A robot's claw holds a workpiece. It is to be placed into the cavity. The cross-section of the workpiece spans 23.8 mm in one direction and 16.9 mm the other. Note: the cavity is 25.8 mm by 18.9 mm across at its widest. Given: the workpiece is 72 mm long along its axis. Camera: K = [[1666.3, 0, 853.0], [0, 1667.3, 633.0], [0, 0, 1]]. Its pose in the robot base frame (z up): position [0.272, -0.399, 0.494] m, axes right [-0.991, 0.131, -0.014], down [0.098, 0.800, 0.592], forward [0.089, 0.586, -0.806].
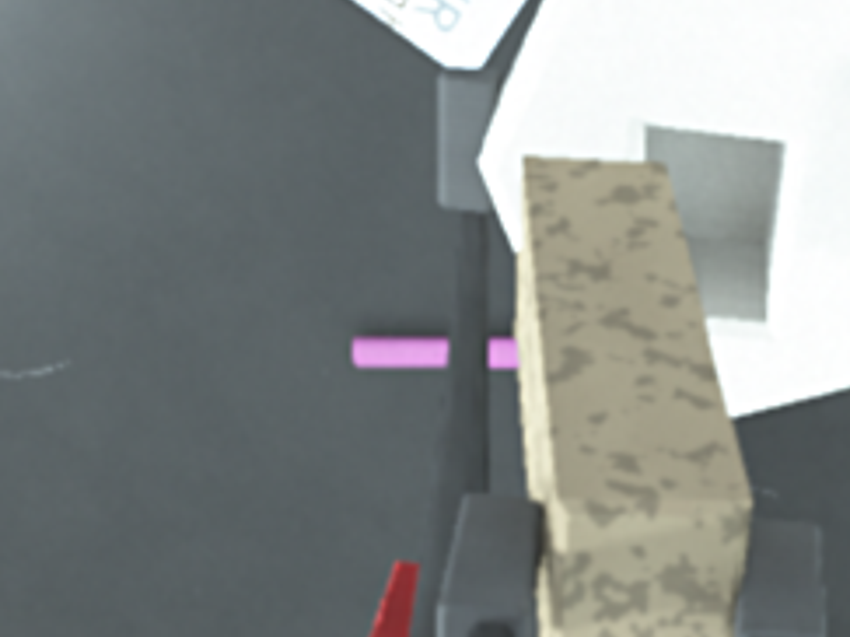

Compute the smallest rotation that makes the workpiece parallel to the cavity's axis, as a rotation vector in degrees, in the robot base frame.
[4, 7, 0]

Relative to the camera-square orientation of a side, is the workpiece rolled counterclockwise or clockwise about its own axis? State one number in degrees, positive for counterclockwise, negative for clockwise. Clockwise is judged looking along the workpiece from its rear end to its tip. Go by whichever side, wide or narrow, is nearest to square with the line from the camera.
-11.0

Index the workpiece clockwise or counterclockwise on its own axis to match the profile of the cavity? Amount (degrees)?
0.0°

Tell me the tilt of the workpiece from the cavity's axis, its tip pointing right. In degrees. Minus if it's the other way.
-8.3

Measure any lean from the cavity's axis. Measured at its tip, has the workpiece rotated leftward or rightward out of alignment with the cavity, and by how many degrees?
Leftward, 8.3°

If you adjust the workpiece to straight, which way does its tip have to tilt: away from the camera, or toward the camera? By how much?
Away from the camera, 1.7 degrees

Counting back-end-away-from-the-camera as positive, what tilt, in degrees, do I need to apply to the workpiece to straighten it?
-1.7 degrees

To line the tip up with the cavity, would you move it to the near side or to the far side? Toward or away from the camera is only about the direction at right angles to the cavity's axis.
far side

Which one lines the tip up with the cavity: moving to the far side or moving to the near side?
far side

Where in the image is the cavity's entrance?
(707, 233)

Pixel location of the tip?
(588, 247)

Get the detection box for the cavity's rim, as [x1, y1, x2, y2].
[628, 127, 791, 330]

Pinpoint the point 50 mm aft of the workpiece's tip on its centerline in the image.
(625, 477)

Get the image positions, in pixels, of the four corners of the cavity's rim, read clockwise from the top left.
(641, 127), (791, 145), (768, 330), (628, 315)

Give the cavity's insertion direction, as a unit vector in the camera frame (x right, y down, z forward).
[-0.06, -0.60, 0.80]

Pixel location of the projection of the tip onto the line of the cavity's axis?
(706, 274)

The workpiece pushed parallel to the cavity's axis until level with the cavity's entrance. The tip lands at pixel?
(595, 206)
